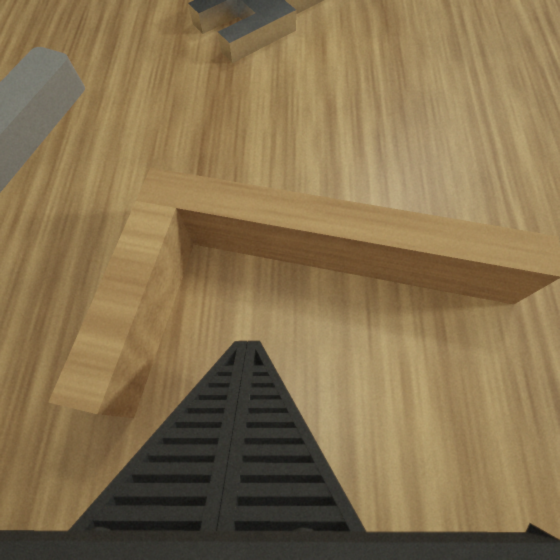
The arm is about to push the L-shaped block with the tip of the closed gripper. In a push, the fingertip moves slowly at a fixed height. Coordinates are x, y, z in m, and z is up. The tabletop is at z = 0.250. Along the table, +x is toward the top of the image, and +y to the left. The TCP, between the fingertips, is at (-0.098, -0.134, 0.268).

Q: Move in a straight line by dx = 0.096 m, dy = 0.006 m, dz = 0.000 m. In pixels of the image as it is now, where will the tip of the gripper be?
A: (242, 158)

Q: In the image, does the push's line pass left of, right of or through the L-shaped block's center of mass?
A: Left of it

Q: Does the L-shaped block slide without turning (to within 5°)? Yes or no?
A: No
